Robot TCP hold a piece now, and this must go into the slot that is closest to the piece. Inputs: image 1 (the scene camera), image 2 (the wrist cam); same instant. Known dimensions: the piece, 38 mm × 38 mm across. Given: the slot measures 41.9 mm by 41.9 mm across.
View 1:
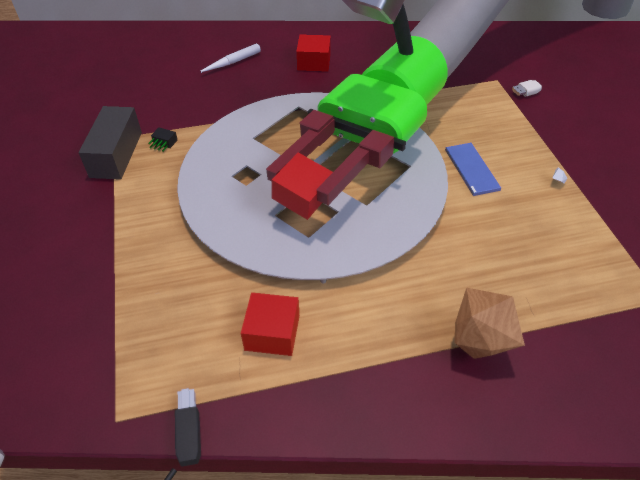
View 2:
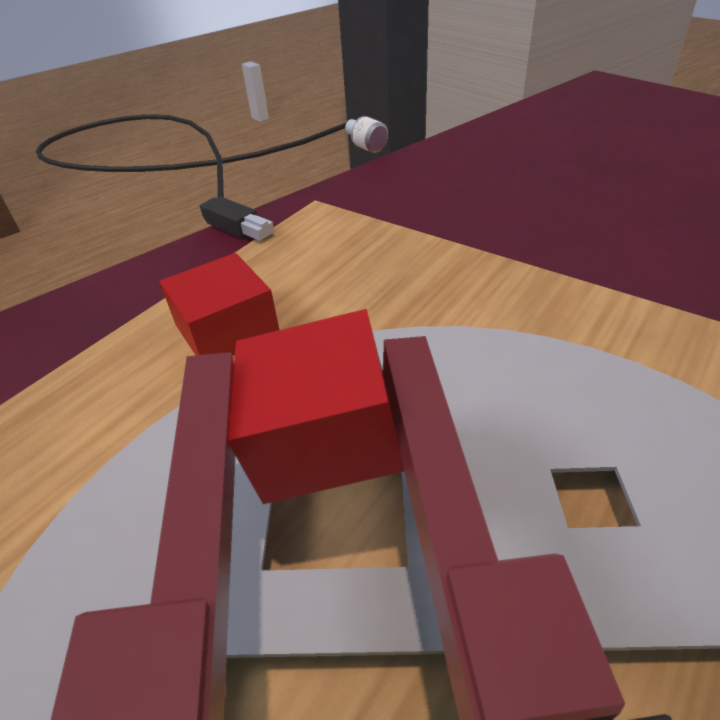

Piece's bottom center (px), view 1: [301, 195]
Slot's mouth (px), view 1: [306, 213]
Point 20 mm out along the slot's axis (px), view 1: [306, 198]
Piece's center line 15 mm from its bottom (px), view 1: [302, 184]
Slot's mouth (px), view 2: [336, 504]
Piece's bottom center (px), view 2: [328, 433]
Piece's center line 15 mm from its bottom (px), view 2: [314, 397]
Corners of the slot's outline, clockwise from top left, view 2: [277, 452], [400, 447], [408, 566], [260, 570]
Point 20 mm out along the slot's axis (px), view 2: [330, 465]
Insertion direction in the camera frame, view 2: [0.06, 0.73, 0.68]
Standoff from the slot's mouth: 27.7 mm
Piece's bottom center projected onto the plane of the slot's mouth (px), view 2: [337, 489]
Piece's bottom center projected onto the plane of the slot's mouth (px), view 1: [302, 216]
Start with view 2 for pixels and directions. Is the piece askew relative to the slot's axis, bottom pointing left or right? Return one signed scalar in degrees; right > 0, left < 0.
8
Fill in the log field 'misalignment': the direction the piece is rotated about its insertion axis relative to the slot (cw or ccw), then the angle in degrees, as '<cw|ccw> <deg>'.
ccw 7
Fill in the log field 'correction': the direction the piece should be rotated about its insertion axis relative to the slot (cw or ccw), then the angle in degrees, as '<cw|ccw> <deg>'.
cw 7
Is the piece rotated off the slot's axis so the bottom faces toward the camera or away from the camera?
Toward
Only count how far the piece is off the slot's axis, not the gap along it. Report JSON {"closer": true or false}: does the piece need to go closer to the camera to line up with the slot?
{"closer": true}
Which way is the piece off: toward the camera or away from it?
Away from the camera, 5.3 mm.
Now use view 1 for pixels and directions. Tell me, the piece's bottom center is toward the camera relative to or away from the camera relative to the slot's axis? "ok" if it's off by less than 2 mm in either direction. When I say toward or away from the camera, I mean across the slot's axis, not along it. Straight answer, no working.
Toward
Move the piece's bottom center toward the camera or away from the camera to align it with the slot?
Away
